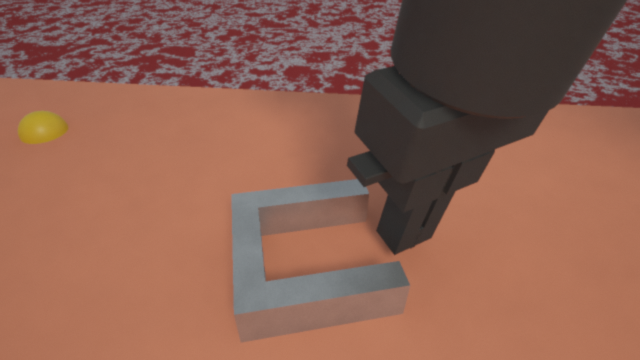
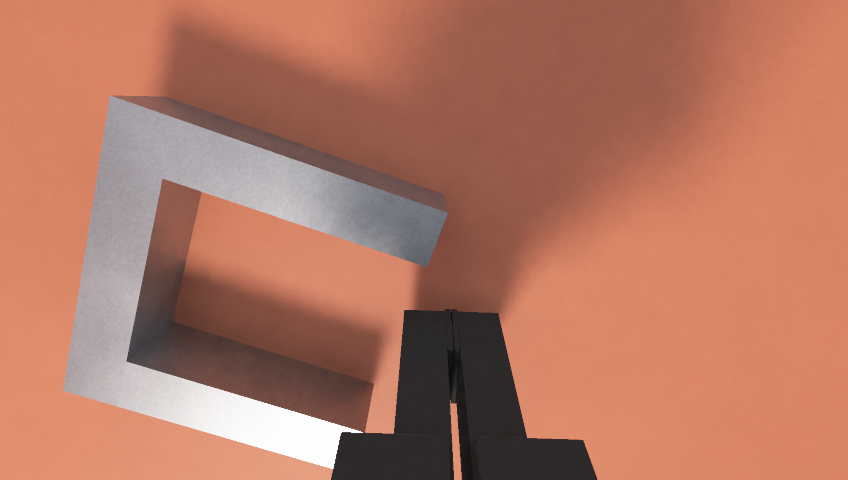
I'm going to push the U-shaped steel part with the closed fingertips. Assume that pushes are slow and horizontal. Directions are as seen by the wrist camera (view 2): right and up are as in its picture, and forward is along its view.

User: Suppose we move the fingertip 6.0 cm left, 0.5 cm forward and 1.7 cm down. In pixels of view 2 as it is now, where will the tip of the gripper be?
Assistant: (269, 381)

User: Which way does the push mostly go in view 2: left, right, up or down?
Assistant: left

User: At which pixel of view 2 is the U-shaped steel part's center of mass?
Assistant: (231, 280)

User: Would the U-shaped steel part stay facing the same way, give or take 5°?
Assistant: No
